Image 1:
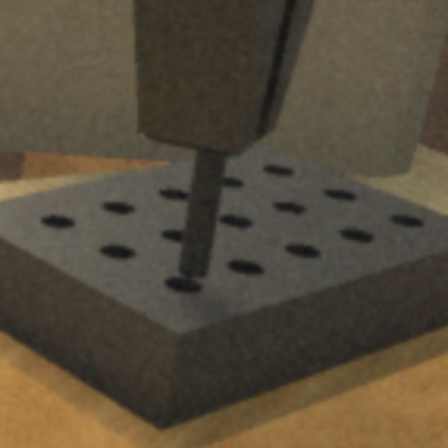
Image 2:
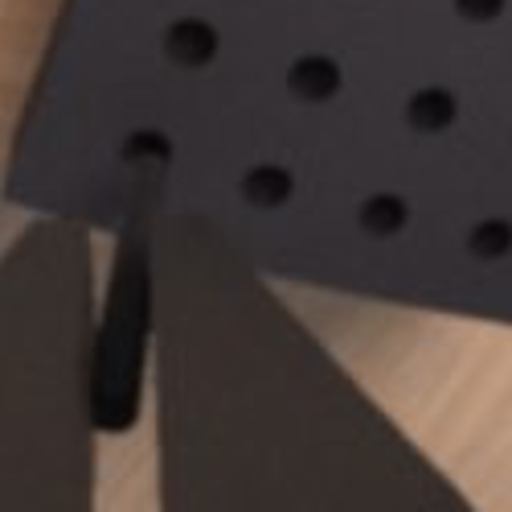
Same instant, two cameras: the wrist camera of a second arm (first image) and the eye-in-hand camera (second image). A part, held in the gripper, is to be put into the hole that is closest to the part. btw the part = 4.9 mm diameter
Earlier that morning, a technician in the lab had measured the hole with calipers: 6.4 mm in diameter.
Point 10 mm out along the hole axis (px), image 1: (193, 229)
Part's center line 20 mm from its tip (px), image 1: (210, 160)

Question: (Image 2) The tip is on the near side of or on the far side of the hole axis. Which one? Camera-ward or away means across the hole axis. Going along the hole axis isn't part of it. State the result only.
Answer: Far side
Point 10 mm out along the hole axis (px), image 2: (147, 194)
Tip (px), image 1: (192, 271)
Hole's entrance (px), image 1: (183, 285)
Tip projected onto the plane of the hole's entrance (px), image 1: (190, 286)
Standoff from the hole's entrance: 2.7 mm
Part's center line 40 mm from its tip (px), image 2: (116, 381)
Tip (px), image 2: (148, 171)

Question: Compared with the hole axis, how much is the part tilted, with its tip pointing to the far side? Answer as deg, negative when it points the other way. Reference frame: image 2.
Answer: -0.3
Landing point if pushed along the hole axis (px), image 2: (148, 161)

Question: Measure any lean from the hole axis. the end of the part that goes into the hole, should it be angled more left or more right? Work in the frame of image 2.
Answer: left

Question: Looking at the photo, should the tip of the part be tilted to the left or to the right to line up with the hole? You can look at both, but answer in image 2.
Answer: To the left.
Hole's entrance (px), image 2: (145, 152)
